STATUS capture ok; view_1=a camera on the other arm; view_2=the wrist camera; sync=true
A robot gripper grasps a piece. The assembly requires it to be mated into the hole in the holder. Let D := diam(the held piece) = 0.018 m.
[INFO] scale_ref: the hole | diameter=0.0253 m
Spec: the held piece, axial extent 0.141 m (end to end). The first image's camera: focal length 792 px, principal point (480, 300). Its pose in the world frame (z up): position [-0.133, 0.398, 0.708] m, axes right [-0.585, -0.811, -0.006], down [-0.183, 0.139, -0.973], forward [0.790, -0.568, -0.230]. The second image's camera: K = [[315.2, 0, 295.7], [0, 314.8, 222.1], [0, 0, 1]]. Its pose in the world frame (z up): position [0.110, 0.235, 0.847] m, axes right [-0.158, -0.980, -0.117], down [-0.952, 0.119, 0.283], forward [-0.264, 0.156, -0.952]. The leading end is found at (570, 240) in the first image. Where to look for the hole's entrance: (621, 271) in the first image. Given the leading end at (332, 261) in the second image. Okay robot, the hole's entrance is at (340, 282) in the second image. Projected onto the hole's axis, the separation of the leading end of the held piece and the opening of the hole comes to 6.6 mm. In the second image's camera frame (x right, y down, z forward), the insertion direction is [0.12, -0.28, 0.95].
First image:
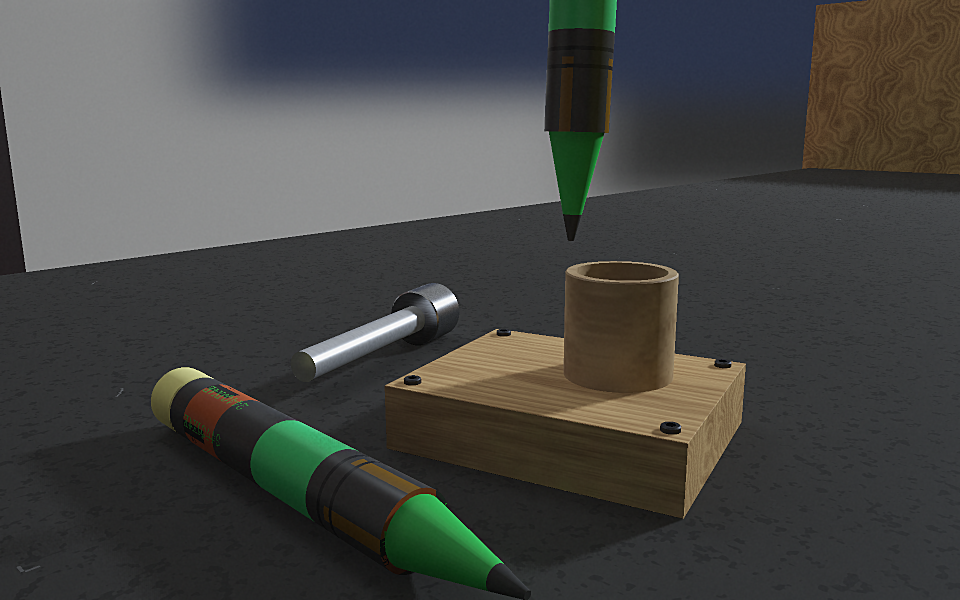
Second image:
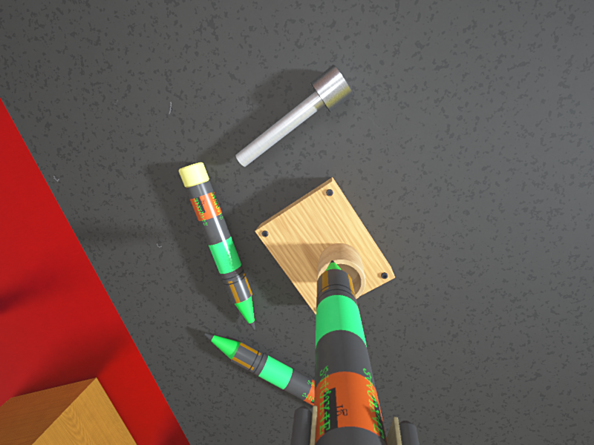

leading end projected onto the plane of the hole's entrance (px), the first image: (570, 263)
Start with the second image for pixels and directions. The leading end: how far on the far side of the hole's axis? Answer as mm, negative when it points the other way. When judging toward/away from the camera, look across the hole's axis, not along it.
-16.8
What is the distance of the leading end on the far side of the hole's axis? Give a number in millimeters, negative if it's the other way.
-16.8
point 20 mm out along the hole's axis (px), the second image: (341, 298)
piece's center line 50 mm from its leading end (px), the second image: (336, 305)
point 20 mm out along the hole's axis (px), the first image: (624, 198)
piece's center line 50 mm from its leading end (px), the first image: (580, 59)
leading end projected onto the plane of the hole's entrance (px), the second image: (332, 257)
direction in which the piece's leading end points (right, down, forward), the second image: [0.07, -0.27, 0.96]
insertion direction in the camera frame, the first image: [0.01, 0.97, 0.23]
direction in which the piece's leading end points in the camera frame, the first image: [-0.03, 0.98, 0.20]
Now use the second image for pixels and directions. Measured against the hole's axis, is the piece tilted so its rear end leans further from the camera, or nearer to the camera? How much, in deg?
nearer, 1°
